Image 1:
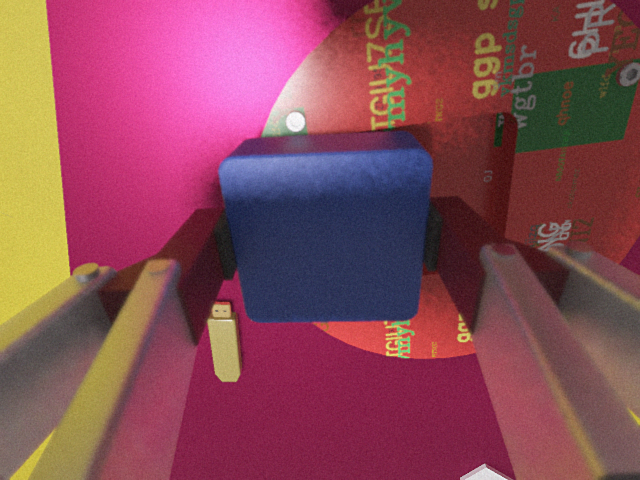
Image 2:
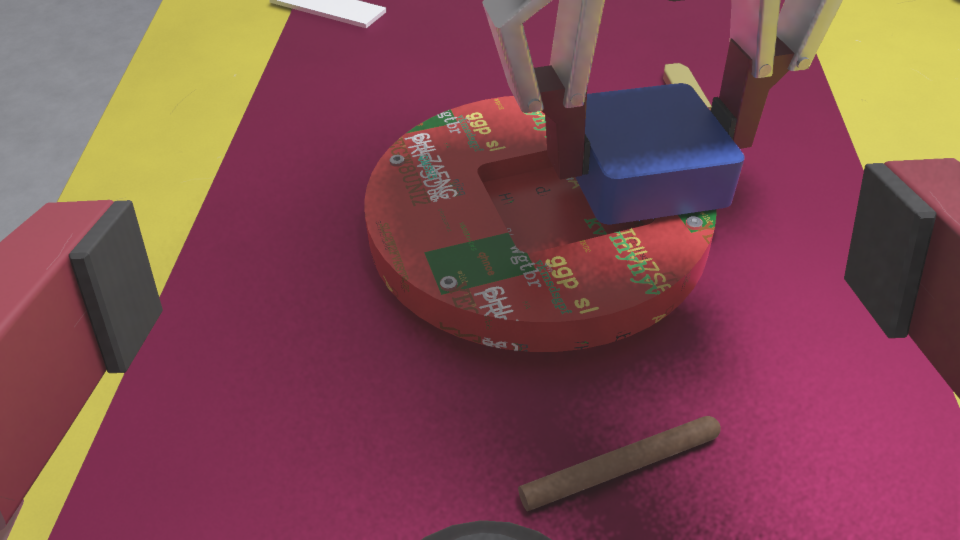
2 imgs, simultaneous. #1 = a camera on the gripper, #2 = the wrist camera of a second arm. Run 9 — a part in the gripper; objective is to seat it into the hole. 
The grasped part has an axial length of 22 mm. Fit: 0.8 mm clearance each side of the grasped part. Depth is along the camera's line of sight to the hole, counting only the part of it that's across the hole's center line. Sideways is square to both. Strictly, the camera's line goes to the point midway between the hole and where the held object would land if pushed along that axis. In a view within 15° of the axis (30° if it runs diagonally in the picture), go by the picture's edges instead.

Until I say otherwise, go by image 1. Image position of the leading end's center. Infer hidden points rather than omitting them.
(329, 216)

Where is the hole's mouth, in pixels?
(425, 207)

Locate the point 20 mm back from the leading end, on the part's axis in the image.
(327, 245)

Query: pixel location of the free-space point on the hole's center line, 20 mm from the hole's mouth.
(443, 233)

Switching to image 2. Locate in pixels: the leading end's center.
(642, 173)

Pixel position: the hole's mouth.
(563, 192)

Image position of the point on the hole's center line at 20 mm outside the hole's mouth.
(565, 151)

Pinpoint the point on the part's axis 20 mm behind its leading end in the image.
(650, 131)

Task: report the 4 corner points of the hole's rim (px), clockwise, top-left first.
(473, 166), (600, 138), (660, 221), (520, 255)

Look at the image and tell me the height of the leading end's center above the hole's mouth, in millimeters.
2 mm

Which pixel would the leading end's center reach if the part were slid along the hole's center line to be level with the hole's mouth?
(641, 178)

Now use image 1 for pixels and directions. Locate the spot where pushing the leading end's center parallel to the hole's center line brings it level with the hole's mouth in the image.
(328, 213)

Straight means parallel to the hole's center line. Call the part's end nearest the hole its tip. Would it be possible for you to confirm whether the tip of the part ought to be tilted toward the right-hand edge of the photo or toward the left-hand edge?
It ought to be tilted toward the left-hand edge.

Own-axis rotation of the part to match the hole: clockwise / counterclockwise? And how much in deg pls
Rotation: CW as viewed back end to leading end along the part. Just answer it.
Counterclockwise, 5 degrees

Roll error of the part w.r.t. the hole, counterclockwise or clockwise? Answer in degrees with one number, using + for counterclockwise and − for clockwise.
-5

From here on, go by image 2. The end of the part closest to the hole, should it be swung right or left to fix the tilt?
It should be swung right.

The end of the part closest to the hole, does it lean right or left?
It leans left.

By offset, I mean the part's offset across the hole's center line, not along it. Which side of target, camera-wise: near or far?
Far.

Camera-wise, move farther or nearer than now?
Nearer

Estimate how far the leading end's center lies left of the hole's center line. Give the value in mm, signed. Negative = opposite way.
-30
